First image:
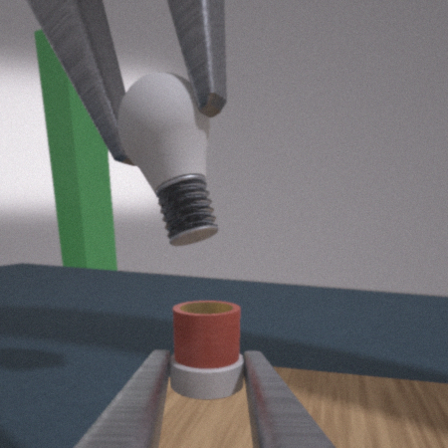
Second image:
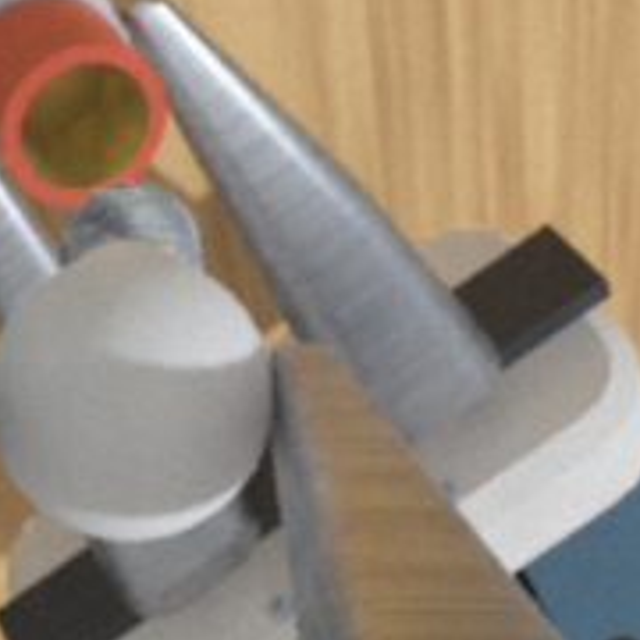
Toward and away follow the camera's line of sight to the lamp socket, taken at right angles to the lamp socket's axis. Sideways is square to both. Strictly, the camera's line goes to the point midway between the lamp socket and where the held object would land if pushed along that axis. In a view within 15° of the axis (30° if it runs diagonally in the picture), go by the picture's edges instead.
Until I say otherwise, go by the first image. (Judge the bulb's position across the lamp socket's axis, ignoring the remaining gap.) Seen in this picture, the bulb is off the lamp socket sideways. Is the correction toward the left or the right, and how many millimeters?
Toward the right, 3 mm
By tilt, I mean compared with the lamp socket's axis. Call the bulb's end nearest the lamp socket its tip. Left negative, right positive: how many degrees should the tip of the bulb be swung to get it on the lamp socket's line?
-15°
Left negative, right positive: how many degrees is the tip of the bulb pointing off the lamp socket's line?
15°
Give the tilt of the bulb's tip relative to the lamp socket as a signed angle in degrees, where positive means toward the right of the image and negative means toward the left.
+15°
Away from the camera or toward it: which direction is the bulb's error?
Toward the camera.
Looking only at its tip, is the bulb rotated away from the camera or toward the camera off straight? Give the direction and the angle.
Toward the camera, 16°
